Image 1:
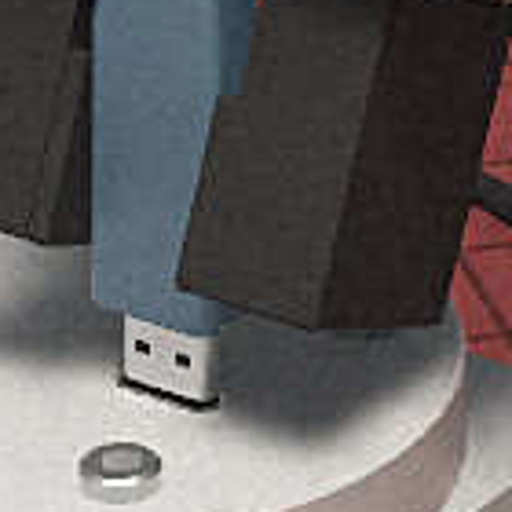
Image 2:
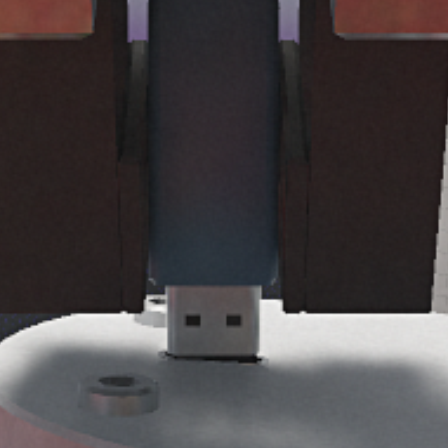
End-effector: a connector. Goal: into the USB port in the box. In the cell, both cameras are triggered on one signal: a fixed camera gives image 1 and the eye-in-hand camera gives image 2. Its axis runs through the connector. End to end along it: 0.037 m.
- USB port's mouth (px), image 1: (170, 389)
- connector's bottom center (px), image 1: (170, 385)
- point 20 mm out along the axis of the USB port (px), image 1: (159, 157)
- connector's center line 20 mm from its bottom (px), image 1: (175, 152)
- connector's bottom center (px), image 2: (213, 353)
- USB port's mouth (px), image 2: (213, 357)
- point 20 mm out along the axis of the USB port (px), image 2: (224, 134)
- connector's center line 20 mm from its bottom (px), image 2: (213, 131)
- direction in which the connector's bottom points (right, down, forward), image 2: [0.00, 0.99, 0.16]
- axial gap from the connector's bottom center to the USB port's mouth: 0.3 mm
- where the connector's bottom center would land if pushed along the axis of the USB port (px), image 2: (213, 357)
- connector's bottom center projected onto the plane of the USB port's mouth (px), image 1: (171, 389)
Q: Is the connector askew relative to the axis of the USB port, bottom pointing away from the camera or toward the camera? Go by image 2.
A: away
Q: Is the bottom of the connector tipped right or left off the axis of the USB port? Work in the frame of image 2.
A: right
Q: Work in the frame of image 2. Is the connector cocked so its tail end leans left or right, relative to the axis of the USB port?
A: left
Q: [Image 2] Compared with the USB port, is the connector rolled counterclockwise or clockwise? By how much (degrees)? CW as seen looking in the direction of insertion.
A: counterclockwise, 5.2°
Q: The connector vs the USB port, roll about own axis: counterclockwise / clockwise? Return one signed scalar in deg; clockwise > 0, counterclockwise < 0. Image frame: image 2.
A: -5.2
